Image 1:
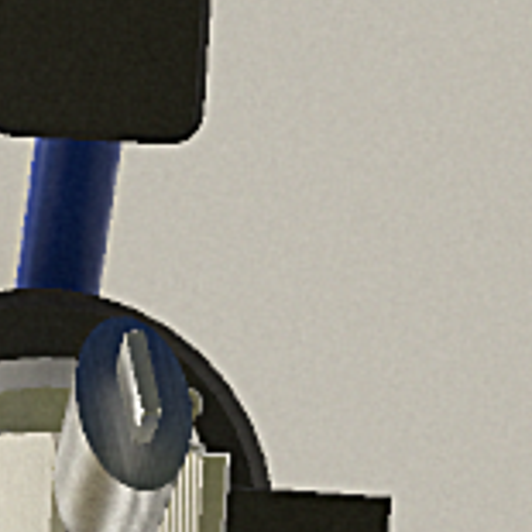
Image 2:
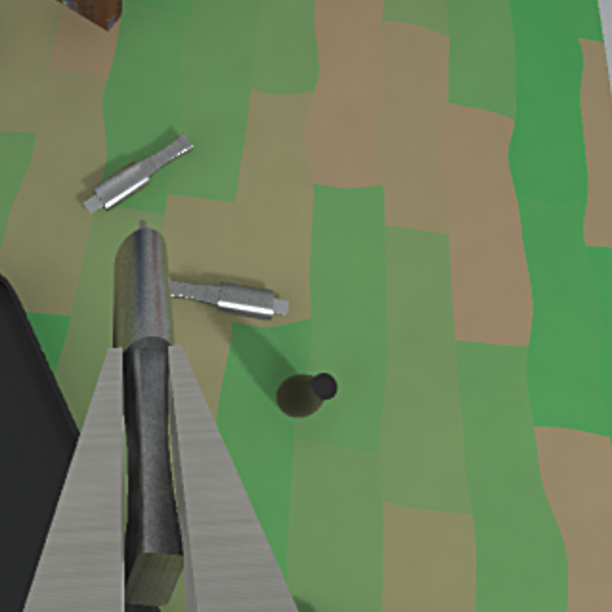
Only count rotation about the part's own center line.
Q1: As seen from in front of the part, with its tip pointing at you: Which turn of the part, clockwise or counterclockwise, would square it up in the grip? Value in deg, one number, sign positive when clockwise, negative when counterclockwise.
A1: 13.9
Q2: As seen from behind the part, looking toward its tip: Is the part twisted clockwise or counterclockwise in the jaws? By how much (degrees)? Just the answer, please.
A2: clockwise, 13.9°
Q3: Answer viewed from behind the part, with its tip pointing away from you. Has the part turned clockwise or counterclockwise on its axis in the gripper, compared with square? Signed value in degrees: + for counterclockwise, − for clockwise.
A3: -13.9
